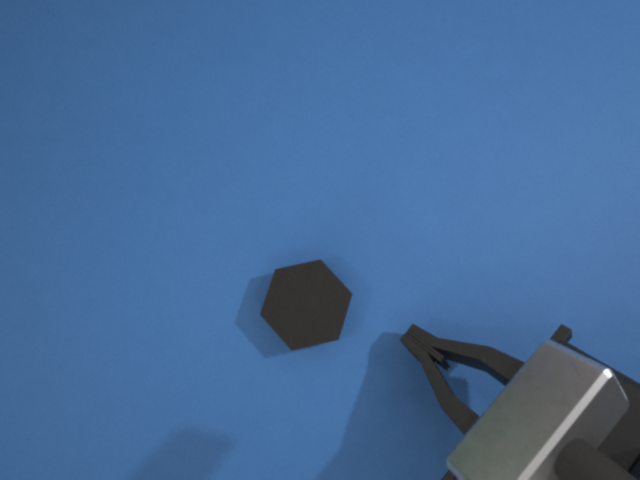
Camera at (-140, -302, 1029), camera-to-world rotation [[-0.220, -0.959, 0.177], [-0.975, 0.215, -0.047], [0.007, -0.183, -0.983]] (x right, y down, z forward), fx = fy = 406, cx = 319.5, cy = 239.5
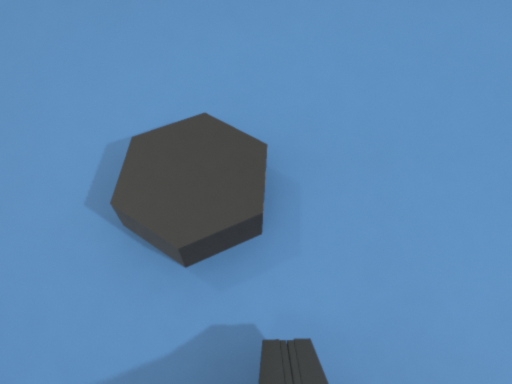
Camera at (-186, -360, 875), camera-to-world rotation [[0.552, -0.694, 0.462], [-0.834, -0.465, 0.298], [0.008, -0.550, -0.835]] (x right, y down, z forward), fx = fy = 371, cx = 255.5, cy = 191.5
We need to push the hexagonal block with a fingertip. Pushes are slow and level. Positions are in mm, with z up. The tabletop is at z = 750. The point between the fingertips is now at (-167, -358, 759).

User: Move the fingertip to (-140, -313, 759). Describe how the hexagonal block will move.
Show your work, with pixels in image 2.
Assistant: The push goes from (286, 365) to (216, 220).
In image 2, it goes mostly up.
The center of mass is at (195, 184).
The push's line passes through the center of mass.
Pushing up, through the center of mass, slides it with almost no turn.
Answer: It slides along with almost no turn.

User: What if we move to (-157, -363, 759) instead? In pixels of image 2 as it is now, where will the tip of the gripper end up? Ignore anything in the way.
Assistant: (315, 344)

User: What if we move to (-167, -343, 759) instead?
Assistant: (242, 334)

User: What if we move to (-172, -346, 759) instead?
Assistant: (242, 354)

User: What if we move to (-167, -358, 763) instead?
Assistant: (287, 363)

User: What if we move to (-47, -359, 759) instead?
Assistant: (429, 115)
